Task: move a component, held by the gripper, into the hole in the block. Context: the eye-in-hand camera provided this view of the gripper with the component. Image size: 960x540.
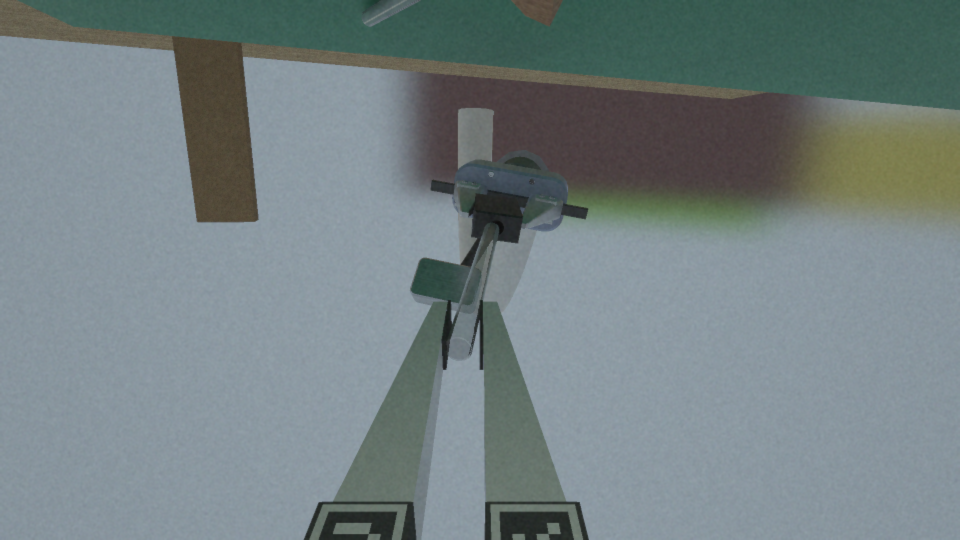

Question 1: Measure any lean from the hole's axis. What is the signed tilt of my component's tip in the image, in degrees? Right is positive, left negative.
6°

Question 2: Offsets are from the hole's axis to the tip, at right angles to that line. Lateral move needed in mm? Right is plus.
3 mm

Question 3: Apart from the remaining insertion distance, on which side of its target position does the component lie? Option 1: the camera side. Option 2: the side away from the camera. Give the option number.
1

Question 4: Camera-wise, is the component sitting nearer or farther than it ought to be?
nearer

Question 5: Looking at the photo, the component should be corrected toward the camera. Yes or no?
No
